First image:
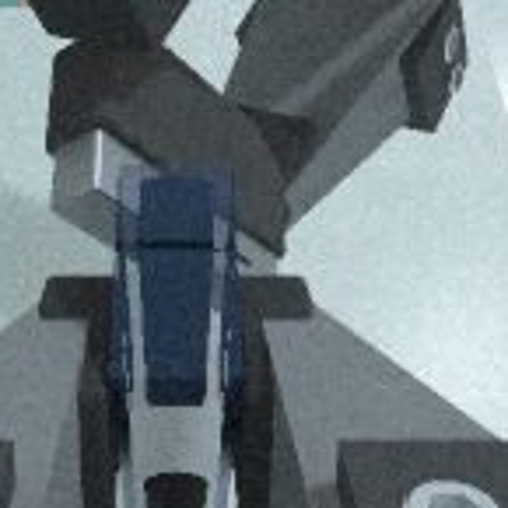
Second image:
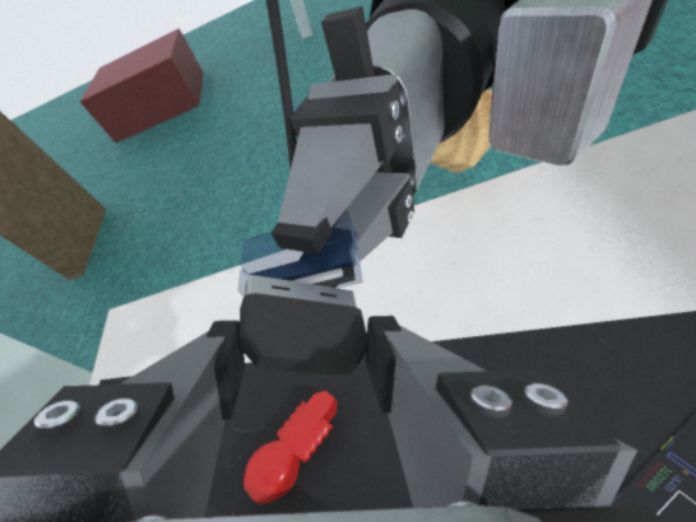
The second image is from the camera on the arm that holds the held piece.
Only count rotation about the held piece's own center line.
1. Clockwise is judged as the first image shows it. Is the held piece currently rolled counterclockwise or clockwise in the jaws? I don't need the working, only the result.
counterclockwise
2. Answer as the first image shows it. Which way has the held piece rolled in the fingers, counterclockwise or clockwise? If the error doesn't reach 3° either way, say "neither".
counterclockwise
